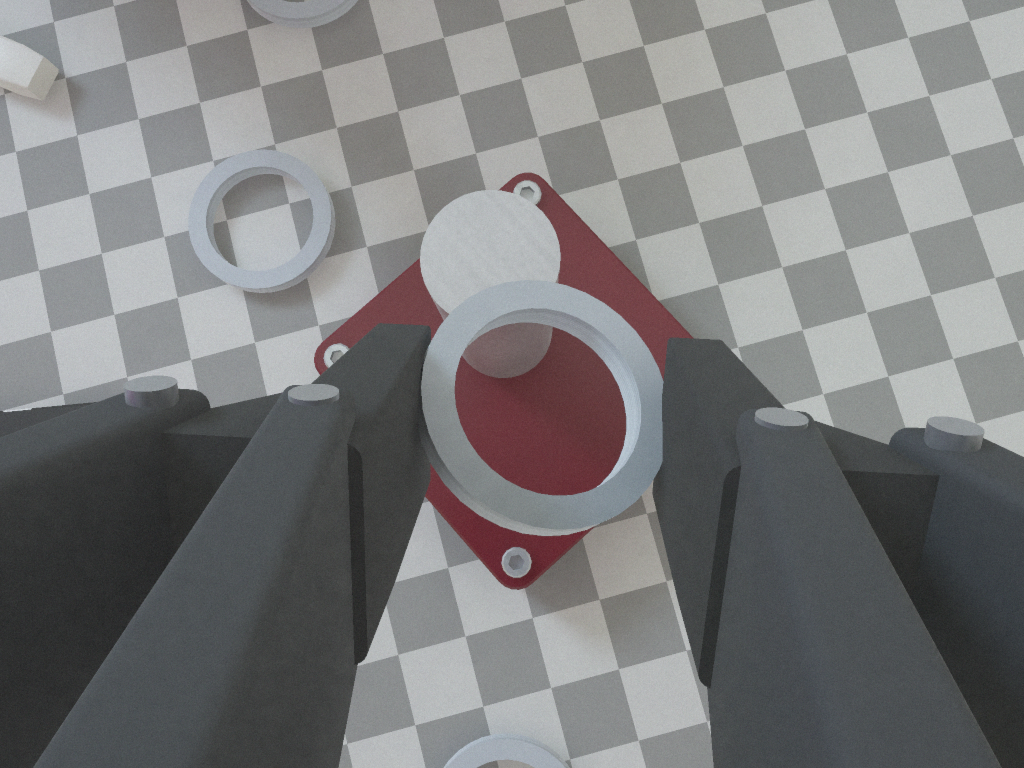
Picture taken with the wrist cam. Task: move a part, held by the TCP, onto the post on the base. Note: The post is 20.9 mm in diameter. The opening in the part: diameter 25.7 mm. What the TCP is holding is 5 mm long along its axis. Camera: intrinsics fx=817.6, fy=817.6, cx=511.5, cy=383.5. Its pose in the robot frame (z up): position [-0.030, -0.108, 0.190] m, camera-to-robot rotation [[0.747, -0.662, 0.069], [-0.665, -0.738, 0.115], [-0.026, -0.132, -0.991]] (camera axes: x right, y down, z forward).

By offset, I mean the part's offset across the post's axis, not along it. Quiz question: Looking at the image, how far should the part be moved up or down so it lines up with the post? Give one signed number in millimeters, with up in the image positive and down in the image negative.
+24 mm
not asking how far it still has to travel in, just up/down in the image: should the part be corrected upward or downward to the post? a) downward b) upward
b
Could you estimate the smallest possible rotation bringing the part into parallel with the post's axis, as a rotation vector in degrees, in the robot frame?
[-3, -23, 0]
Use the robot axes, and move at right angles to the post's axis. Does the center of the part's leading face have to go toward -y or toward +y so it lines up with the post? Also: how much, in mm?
+y, 22 mm
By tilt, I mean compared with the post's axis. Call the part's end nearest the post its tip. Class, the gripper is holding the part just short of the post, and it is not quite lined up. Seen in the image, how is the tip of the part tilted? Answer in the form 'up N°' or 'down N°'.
down 13°
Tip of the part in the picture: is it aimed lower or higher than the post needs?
lower
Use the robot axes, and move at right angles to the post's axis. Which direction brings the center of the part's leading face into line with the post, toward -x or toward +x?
+x
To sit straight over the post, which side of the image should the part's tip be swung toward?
Right
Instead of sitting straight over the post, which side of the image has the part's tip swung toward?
Left
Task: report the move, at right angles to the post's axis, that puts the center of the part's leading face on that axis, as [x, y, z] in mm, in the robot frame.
[10.3, 22.3, 0.0]
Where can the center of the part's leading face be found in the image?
(539,409)
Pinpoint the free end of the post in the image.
(490,257)
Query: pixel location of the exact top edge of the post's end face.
(490,189)
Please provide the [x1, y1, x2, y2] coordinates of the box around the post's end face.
[420, 190, 560, 326]
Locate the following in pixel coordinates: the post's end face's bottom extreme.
(489,326)
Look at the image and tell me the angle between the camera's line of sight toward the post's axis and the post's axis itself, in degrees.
17°
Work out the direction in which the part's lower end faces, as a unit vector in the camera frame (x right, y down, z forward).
[-0.30, 0.35, 0.89]
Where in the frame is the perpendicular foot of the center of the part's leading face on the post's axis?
(487,240)
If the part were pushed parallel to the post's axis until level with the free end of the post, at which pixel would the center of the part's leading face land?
(538,415)
